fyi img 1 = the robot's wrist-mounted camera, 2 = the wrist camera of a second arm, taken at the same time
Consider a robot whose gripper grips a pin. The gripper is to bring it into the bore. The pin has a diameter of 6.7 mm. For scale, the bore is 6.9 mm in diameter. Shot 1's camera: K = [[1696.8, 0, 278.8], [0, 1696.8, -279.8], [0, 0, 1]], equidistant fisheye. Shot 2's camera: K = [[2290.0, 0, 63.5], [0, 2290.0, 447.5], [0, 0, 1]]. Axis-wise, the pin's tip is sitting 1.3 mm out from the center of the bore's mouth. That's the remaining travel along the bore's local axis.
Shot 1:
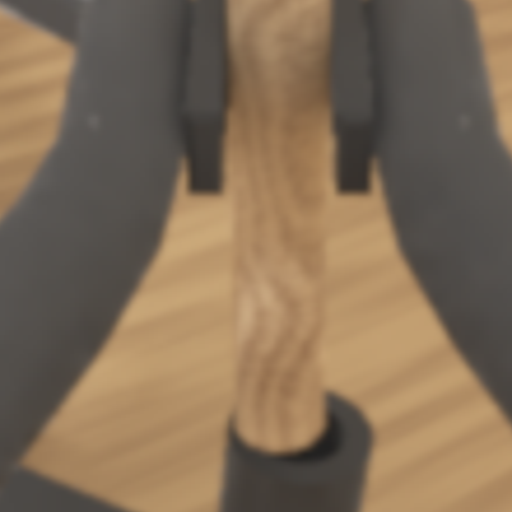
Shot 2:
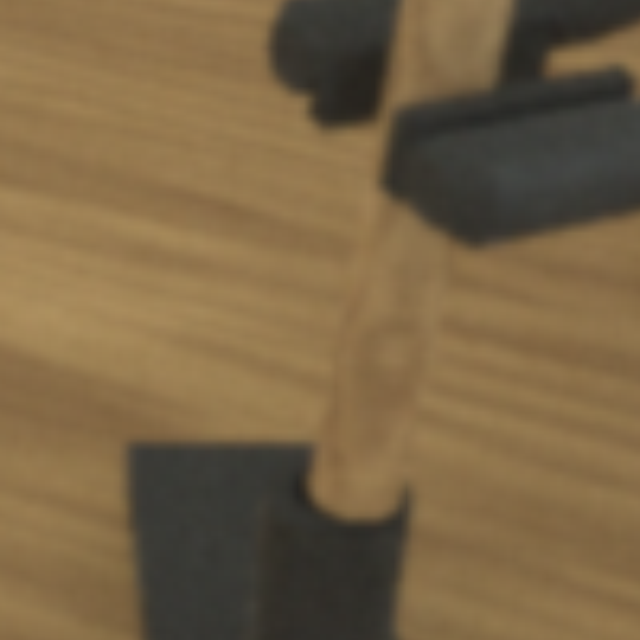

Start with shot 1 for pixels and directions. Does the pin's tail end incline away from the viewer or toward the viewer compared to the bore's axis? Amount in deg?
1° toward

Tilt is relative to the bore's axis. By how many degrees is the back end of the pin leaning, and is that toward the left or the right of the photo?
5°, toward the left.

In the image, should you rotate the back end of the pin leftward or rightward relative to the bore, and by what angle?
Rightward, 5°

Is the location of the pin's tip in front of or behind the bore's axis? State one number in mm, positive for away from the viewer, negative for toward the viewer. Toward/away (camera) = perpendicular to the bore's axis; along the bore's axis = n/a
-0.4

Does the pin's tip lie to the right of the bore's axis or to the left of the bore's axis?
Left

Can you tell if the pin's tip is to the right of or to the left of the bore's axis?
Left
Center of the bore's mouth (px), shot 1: x=300, y=432
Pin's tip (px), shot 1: x=279, y=420
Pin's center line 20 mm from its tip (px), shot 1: x=279, y=213
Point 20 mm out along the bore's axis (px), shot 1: x=329, y=227
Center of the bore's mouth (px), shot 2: x=338, y=491
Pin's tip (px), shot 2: x=354, y=490
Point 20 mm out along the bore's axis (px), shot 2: x=367, y=259
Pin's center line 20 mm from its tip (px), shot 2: x=401, y=268
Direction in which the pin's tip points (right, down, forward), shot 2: [-0.08, 0.77, 0.63]
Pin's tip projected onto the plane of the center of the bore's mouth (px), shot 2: x=353, y=504
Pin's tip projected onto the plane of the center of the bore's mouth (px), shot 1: x=277, y=432
